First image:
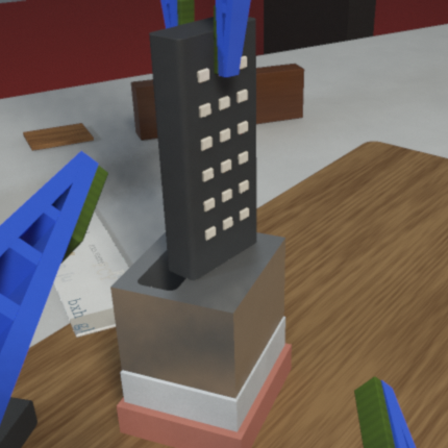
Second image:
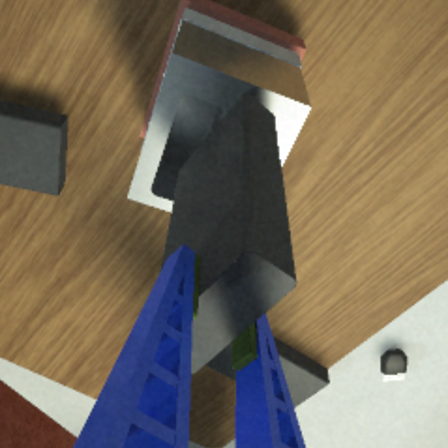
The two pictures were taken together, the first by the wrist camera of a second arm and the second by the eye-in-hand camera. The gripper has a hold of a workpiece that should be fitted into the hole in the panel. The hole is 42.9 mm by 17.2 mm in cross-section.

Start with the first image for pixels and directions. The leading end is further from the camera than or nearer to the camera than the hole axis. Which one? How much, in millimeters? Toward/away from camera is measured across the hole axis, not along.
2.2 mm further
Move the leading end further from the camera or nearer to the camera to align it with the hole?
nearer
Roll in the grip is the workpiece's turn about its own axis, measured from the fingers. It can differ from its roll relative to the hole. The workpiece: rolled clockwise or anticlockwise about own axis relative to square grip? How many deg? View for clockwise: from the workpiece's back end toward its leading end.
5° anticlockwise
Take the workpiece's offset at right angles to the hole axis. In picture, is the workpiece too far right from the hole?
Yes
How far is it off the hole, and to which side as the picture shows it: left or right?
14.4 mm to the right
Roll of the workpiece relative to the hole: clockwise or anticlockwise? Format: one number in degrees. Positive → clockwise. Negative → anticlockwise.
+18
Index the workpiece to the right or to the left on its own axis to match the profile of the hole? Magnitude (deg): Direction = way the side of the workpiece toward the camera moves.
18° right
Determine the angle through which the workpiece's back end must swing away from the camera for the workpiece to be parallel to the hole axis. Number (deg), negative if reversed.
0
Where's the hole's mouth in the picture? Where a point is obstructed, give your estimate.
(178, 260)
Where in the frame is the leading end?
(214, 255)
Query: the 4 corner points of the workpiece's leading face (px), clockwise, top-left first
(166, 269), (232, 231), (259, 241), (194, 282)
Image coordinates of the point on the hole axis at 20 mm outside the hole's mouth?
(175, 216)
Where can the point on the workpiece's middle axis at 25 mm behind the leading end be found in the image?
(211, 199)
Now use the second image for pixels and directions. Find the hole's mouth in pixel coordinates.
(187, 154)
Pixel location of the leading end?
(225, 146)
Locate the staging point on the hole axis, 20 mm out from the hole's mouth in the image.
(182, 181)
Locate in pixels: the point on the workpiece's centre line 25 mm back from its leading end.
(223, 179)
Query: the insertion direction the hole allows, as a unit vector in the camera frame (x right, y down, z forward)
[0.01, -0.62, 0.78]
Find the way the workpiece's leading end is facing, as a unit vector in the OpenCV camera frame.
[0.01, -0.61, 0.79]
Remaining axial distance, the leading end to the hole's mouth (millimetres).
0.3 mm
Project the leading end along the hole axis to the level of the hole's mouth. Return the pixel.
(225, 145)
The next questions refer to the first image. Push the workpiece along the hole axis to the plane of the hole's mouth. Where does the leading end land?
(214, 255)
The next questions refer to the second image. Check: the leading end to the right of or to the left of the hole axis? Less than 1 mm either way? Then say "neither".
right
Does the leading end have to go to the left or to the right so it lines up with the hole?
left
